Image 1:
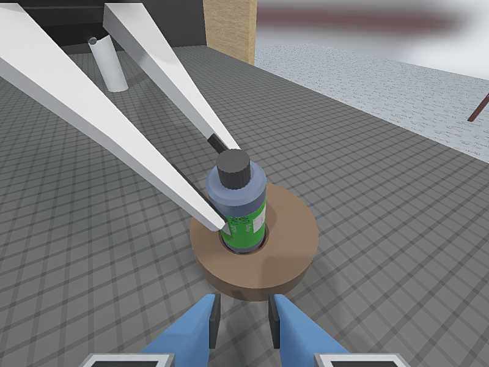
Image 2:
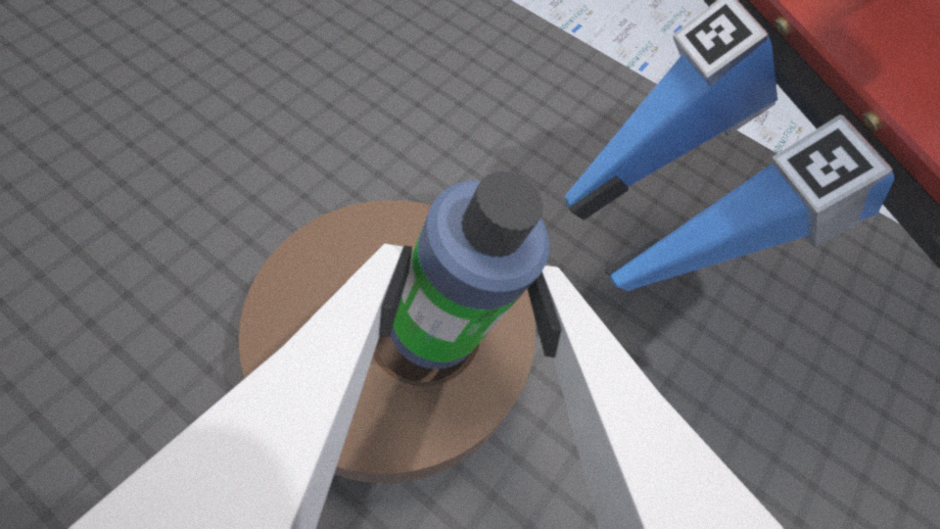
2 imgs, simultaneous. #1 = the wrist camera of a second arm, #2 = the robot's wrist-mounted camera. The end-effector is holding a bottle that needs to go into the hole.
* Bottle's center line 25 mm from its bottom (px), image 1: [241, 215]
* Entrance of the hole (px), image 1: [243, 231]
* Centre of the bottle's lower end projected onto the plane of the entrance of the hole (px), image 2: [432, 328]
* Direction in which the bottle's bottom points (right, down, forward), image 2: [-0.28, 0.46, 0.84]
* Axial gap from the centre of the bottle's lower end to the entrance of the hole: 2.5 mm
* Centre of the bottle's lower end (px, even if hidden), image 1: [243, 232]
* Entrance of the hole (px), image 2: [424, 330]
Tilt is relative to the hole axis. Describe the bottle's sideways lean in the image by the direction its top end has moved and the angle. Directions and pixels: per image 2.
Right, 10°
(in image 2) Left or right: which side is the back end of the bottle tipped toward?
Right
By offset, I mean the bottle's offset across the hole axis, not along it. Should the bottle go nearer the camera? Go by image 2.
Yes
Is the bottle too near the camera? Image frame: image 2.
No
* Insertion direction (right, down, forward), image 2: [-0.11, 0.48, 0.87]
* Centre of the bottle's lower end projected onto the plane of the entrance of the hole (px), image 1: [243, 234]
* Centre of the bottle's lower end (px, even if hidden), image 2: [432, 325]
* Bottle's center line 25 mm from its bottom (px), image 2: [451, 294]
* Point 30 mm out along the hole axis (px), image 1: [244, 204]
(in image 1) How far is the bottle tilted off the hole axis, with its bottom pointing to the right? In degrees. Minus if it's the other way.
4
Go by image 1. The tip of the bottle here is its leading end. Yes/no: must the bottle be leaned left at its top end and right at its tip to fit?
no
